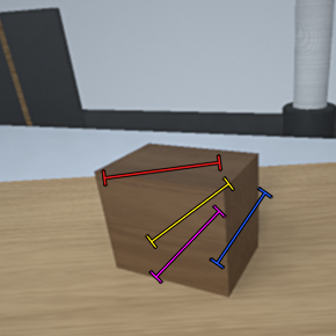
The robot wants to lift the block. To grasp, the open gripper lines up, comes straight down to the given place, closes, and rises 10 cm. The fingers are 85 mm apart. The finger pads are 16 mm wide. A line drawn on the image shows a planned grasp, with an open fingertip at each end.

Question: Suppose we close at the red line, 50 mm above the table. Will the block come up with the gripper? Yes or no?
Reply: No
